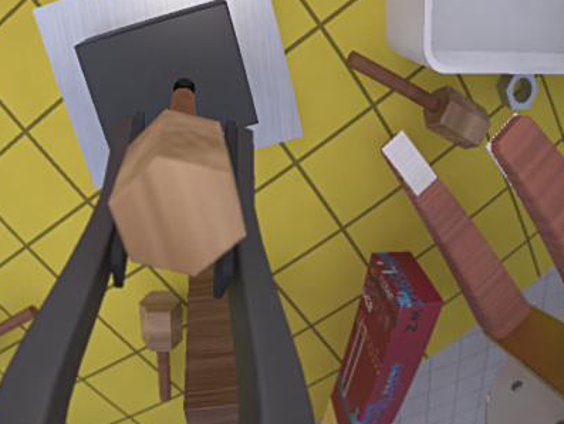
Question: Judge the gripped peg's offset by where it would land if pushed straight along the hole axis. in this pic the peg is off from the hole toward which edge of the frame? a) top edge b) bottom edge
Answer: a

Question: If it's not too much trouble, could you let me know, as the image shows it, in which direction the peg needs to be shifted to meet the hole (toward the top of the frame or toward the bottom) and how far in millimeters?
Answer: Toward the bottom of the frame, 3.7 mm
